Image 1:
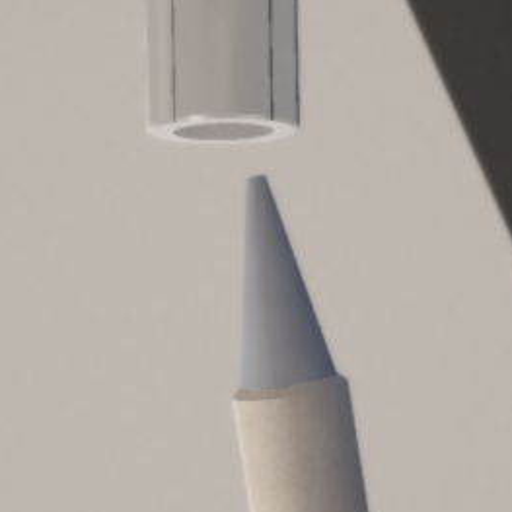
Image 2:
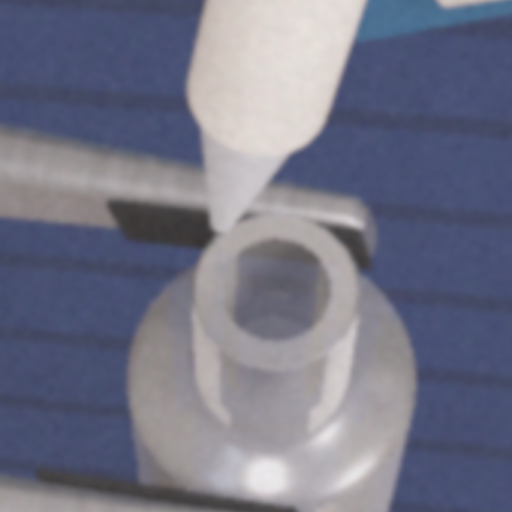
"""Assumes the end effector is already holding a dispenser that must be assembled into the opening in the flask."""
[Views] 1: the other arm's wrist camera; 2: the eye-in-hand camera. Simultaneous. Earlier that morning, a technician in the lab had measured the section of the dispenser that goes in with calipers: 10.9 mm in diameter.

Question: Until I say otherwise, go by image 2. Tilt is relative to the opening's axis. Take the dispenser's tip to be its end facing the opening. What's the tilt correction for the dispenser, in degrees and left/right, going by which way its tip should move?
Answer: 8° right
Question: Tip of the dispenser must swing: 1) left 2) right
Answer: 2
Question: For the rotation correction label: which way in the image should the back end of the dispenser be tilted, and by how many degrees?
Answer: Left, 8°
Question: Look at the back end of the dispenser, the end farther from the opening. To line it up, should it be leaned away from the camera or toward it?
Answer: Toward it
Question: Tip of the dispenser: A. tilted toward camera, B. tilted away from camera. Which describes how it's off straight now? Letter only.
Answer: A
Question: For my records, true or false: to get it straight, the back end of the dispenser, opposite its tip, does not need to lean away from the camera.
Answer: True
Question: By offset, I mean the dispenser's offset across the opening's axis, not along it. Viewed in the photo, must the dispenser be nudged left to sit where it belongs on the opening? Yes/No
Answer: No
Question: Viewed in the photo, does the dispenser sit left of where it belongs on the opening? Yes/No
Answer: Yes
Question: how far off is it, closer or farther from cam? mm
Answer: farther, 5 mm
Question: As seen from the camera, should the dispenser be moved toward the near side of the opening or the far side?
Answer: near
